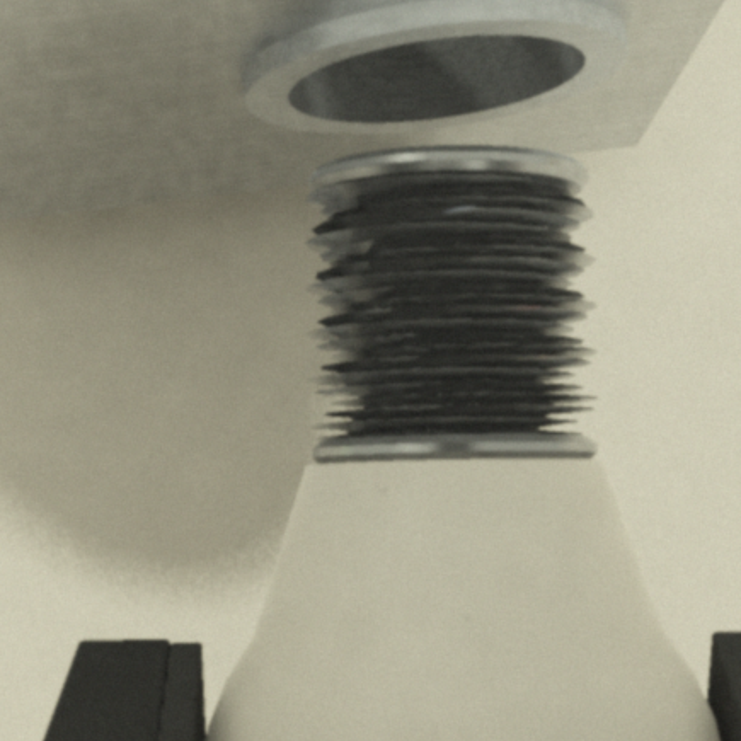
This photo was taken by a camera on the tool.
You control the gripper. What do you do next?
Tilt the held piece's tail end 6.1° right, pivoting on its leading end. Then guide it straight in.
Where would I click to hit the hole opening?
(436, 82)
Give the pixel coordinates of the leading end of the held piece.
(448, 170)
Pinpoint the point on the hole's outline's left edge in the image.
(288, 102)
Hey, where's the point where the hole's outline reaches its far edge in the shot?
(441, 118)
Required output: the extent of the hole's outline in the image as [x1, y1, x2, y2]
[288, 34, 585, 123]
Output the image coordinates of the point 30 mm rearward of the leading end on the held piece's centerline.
(459, 695)
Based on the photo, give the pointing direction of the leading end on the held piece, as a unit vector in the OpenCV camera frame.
[-0.02, -0.99, 0.12]
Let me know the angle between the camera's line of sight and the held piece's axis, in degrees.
79.6°
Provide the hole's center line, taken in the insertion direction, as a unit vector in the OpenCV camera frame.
[-0.12, -0.98, 0.16]
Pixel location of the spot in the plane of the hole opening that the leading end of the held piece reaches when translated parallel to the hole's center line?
(436, 81)
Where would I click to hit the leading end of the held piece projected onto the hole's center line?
(448, 171)
